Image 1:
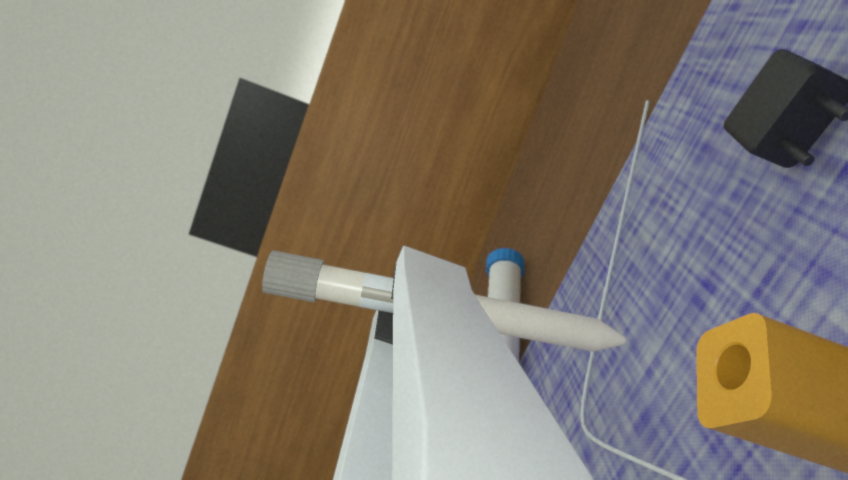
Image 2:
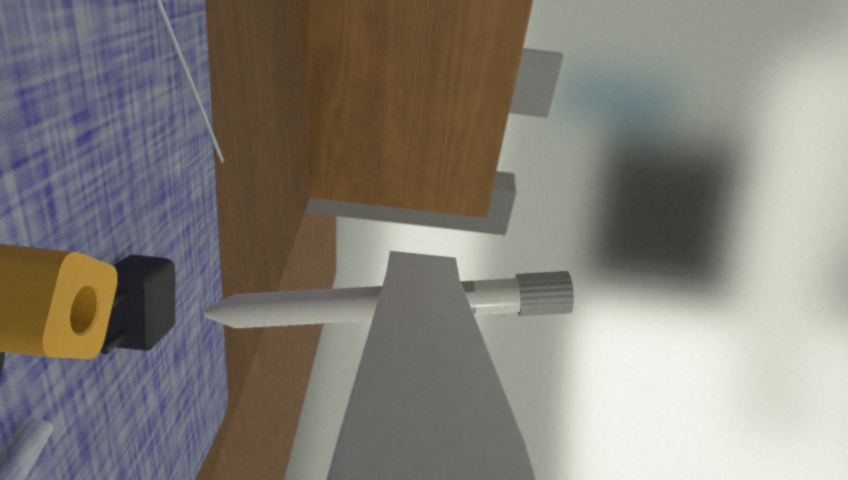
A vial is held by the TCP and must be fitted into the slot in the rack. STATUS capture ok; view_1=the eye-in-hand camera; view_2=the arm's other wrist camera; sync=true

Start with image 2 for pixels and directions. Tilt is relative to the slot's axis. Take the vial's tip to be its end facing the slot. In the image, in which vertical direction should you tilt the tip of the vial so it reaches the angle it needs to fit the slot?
Up
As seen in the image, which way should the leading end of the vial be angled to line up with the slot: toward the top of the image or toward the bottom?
top
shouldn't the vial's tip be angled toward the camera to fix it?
yes
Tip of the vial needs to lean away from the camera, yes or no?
No
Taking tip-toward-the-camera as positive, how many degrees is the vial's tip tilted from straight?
-4 degrees
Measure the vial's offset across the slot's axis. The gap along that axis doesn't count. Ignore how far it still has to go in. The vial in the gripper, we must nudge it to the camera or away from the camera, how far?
Away from the camera, 1.9 mm.
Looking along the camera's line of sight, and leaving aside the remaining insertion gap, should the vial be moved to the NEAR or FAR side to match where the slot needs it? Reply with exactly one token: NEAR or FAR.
FAR
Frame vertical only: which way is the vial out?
Toward the top
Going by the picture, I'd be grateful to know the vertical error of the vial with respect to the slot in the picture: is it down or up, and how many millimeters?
Up, 2.6 mm
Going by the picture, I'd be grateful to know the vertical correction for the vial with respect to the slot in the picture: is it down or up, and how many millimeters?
Down, 2.6 mm
